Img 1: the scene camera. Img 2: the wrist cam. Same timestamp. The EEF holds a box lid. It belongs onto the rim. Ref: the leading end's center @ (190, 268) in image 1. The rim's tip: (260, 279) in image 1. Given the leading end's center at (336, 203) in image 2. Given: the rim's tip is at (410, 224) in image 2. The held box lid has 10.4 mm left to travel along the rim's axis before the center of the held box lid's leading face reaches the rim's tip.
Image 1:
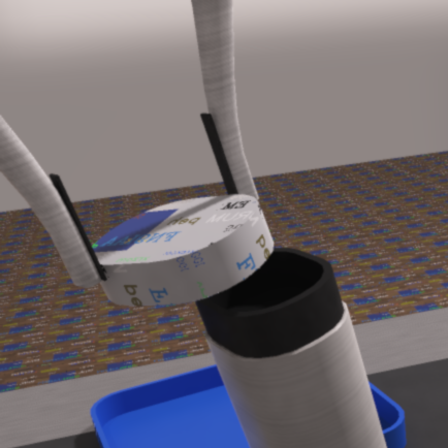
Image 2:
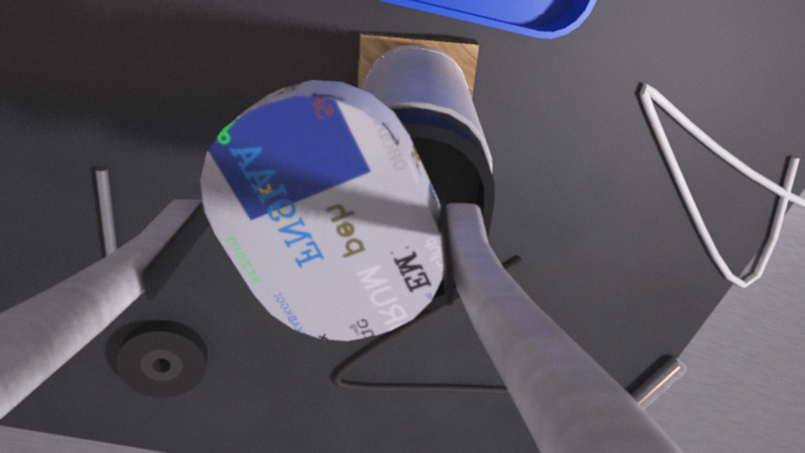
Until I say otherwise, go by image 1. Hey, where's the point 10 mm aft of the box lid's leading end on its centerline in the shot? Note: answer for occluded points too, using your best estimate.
(178, 241)
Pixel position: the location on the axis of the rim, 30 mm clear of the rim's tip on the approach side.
(231, 193)
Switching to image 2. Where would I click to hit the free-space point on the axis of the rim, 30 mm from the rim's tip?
(409, 287)
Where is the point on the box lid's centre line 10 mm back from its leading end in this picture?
(328, 221)
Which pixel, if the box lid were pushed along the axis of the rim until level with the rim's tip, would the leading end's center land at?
(341, 186)
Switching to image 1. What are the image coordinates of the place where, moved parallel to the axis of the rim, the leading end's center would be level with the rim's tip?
(201, 296)
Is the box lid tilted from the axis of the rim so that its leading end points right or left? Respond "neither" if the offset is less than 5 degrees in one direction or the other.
neither
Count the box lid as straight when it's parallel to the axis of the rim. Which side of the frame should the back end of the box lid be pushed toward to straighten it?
Right
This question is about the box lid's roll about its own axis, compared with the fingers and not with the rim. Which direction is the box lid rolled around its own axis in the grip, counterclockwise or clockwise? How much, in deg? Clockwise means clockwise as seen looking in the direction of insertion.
Counterclockwise, 24.6 degrees
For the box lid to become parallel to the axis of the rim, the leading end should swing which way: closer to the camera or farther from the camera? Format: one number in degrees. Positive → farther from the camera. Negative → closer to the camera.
-0.9
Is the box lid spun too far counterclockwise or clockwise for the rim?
Counterclockwise
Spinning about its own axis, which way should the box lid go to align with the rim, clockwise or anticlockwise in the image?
It should go clockwise.
